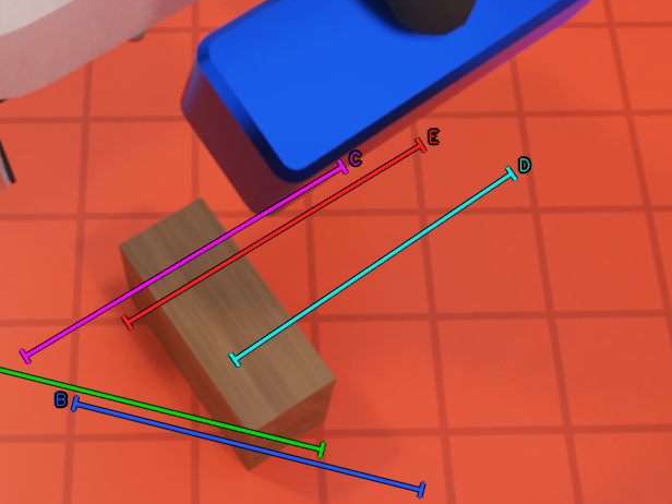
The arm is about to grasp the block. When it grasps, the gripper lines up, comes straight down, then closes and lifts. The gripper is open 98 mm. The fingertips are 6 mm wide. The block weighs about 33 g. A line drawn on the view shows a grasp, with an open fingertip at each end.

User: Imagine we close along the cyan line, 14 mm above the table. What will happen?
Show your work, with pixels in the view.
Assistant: Open fingertips: (234, 359) and (511, 173)
Way in: a finger hits the block at (239, 338).
Answer: A finger hits the block on the way in.
